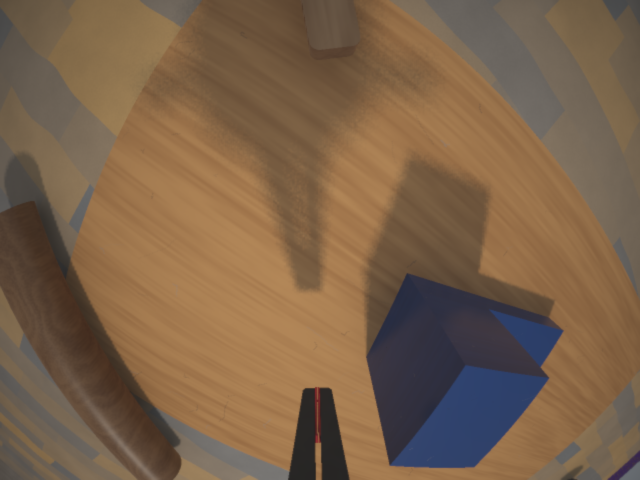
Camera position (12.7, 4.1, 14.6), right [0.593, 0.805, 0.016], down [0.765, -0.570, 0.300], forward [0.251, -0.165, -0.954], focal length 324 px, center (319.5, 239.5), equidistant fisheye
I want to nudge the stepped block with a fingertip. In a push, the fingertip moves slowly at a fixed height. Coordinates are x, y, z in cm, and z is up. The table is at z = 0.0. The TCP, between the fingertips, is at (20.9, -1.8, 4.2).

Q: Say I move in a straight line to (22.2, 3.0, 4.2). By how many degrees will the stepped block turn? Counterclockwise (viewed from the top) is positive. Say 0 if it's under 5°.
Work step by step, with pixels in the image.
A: The push goes from (317, 391) to (428, 352).
In the image, it goes mostly right.
The center of mass is at (461, 363). Projected to the push's height, it's at (470, 379).
The push's line passes above the center of mass.
Pushing right, above the center of mass, turns it clockwise.
Answer: -12
